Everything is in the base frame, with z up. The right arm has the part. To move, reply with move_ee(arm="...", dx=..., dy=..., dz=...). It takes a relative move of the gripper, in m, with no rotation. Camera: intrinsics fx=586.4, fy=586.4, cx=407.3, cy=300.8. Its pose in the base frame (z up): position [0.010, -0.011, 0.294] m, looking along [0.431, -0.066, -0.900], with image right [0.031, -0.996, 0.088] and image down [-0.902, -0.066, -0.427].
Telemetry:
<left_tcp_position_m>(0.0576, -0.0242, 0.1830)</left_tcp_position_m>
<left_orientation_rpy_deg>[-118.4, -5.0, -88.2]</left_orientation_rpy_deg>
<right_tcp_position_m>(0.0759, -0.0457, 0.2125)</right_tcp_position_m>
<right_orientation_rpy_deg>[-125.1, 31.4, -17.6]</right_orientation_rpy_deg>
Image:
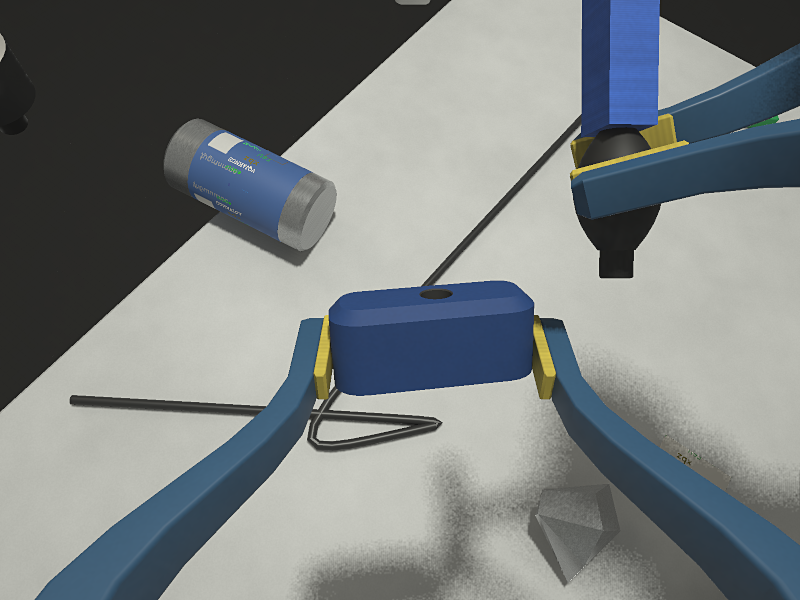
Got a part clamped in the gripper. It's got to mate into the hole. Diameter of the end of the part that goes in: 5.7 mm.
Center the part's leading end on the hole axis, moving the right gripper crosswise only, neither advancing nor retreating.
move_ee(arm="right", dx=0.0028, dy=0.0310, dz=-0.0084)
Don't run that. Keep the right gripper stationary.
move_ee(arm="right", dx=0.0000, dy=0.0000, dz=0.0000)
